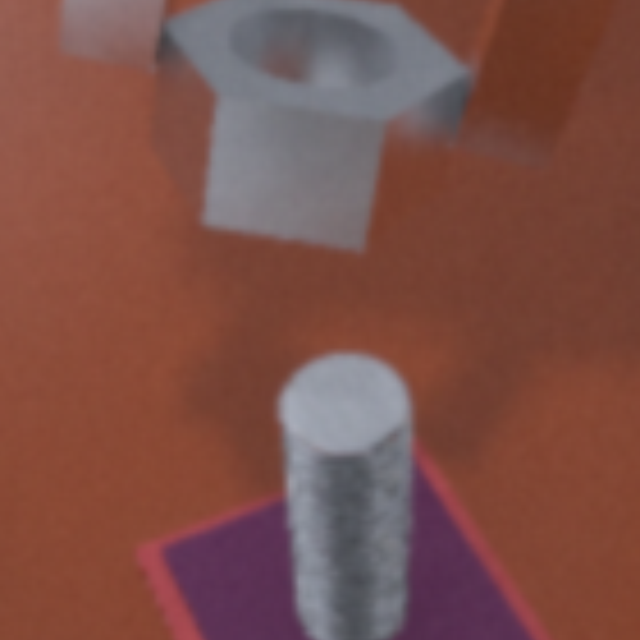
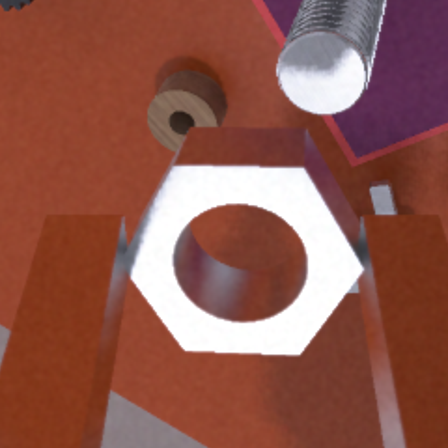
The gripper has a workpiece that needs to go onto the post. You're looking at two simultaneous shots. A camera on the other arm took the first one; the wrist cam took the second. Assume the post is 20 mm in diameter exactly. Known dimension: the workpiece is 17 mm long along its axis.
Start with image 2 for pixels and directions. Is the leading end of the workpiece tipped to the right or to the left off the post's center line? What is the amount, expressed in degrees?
left, 4°

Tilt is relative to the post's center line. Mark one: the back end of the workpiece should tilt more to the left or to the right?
left
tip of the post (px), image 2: (321, 76)
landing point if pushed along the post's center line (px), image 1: (308, 411)

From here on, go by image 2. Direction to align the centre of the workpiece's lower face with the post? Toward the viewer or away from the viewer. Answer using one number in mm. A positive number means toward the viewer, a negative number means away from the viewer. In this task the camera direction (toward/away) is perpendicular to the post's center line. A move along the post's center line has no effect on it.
+4.0

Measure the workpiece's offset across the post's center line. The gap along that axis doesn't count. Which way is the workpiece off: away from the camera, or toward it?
away
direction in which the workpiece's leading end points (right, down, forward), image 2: [0.09, -0.48, 0.87]
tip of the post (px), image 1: (346, 400)
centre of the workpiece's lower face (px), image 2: (249, 216)
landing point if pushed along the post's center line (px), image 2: (296, 85)
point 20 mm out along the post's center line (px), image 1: (344, 308)
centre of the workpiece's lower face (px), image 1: (296, 169)
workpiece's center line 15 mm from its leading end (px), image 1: (312, 60)
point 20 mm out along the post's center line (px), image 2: (306, 124)
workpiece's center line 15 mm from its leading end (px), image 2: (241, 259)

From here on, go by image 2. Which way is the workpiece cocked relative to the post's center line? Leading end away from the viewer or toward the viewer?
away

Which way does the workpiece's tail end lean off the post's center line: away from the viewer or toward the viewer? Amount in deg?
toward, 13°
